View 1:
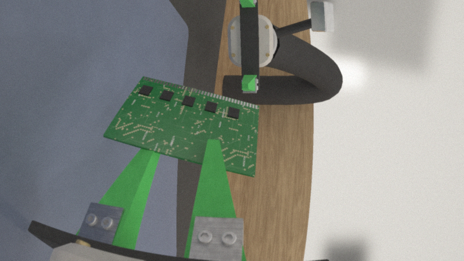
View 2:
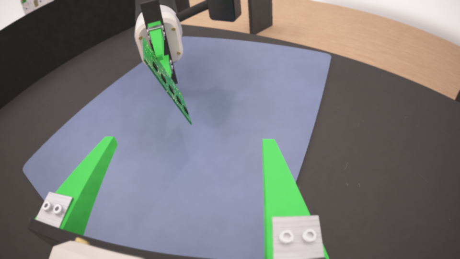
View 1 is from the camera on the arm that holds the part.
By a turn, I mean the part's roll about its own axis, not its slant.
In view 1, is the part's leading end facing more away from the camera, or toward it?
Away

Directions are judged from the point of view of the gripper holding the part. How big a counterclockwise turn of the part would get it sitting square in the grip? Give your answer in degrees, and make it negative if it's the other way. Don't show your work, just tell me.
17

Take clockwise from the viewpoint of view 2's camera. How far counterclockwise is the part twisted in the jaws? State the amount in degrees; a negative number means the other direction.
17
